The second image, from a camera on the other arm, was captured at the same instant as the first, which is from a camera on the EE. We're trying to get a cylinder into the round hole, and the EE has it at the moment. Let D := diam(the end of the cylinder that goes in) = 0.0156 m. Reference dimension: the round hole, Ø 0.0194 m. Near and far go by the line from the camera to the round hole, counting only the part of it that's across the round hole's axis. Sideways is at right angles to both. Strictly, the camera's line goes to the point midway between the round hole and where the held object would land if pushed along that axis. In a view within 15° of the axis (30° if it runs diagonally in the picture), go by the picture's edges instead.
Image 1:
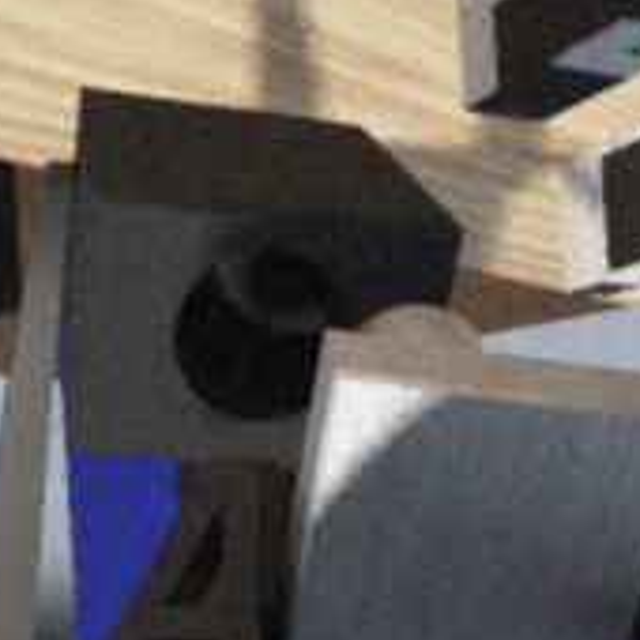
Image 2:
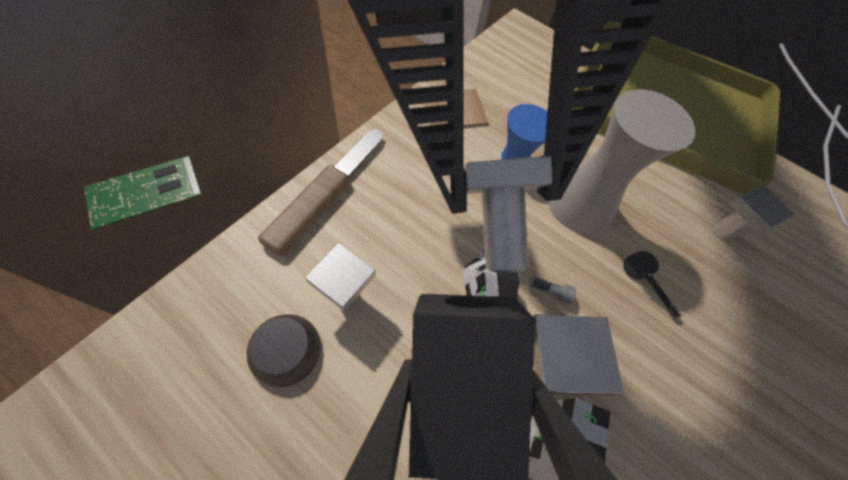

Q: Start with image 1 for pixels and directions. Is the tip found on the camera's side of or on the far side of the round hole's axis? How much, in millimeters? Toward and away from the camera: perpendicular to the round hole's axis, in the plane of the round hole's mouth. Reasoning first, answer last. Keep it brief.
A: Image 1: tip at (410, 375), round hole at (263, 338)
Image 2: tip at (507, 269), round hole at (470, 301)
Let g be the gap along the axis, d the offset away from image 1's camera, and s the offset to the right in image 1
s ≈ 11.8 mm
In image 1 it looks 8.9 mm out along the axis: 0.36 g + 0.93 d - 0.11 s = 8.9
In image 2 it looks 12.5 mm out along the axis: 0.98 g - 0.16 d + 0.14 s = 12.5
Solving: g = 12.1 mm, d = 6.3 mm
Final answer: Far side, 6.3 mm
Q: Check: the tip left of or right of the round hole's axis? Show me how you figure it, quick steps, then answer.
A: Tip at (410, 375), round hole at (263, 338)
Gap along the axis ≈ 12.1 mm
Pushed straight in, it lands at (385, 335)
Its miss has a component of 109.2 px right
Scale that way ≈ 9.27 px/mm
Offset = 109.2 / 9.27 = 11.8 mm
Final answer: Right
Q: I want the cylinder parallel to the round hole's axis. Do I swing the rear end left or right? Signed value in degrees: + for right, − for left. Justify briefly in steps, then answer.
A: Tip at (410, 375)
30 mm back along its center line: (461, 511)
If it were straight, that would be at (495, 509)
The difference has a component of 31.6 px left
At about 12.38 px/mm, that's 31.6 / 12.38 = 2.6 mm
Its rear end leans asin(2.6 / 30) = 5° that way, so its tip points right
Final answer: 5
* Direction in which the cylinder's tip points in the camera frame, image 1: [-0.07, -0.49, 0.87]
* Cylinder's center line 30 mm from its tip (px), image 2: (502, 188)
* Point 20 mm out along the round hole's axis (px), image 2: (472, 247)
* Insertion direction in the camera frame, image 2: [-0.03, 1.00, 0.05]
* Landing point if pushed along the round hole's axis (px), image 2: (505, 302)
